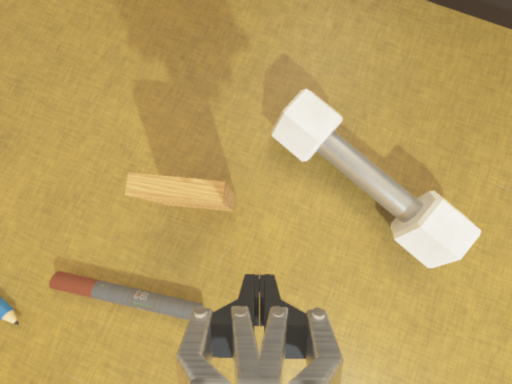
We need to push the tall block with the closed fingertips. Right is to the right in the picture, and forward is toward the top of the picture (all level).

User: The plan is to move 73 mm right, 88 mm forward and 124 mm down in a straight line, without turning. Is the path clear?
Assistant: No
